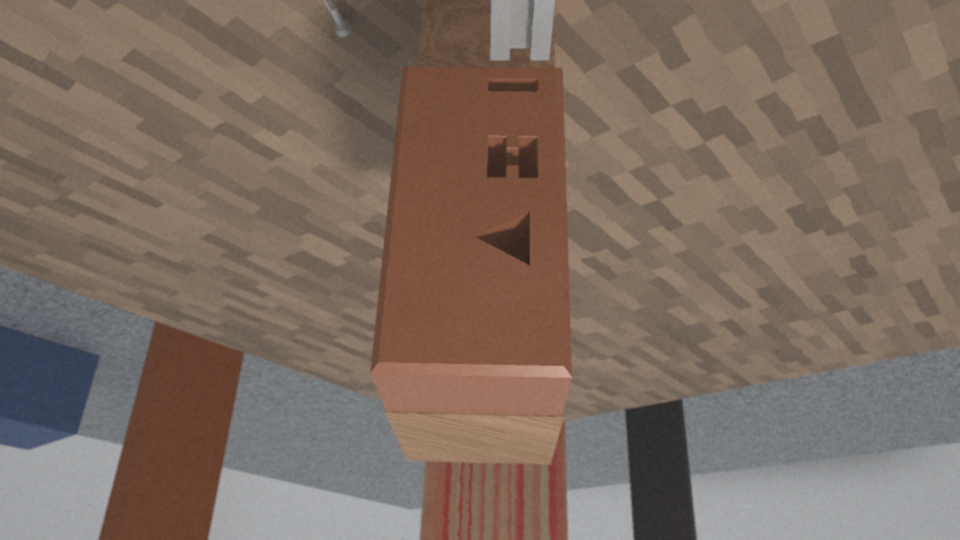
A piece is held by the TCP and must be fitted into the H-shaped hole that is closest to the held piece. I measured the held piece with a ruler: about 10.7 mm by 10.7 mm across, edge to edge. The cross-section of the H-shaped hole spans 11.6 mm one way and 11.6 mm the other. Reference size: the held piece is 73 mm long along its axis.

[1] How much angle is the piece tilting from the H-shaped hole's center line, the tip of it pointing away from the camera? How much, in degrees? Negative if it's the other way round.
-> -7.4
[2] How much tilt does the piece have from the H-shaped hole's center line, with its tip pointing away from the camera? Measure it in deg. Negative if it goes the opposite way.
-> -7.4
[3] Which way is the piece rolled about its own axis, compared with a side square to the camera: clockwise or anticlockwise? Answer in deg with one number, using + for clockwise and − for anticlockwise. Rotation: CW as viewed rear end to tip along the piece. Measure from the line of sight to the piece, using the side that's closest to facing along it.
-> -3.7
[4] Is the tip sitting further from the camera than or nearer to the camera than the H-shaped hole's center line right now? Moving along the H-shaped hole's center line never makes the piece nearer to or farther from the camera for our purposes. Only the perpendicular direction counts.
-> Nearer
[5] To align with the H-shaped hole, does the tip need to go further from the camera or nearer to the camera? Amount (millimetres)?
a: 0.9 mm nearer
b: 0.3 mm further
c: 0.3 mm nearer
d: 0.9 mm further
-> d
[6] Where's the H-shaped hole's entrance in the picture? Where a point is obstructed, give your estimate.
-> (512, 156)
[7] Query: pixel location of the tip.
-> (518, 44)
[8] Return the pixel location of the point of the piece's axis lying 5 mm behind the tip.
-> (519, 21)
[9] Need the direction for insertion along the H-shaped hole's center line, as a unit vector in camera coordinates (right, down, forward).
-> [0.02, 0.47, 0.88]
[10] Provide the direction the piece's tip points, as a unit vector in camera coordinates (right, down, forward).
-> [0.00, 0.58, 0.82]
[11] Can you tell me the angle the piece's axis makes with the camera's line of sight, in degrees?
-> 52.5
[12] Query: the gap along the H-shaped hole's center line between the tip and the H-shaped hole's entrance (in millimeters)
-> 35.9
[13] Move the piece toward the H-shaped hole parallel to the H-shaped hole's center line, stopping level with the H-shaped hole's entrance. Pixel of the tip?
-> (514, 159)
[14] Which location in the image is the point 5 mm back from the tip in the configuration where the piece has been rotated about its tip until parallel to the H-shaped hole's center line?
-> (519, 24)
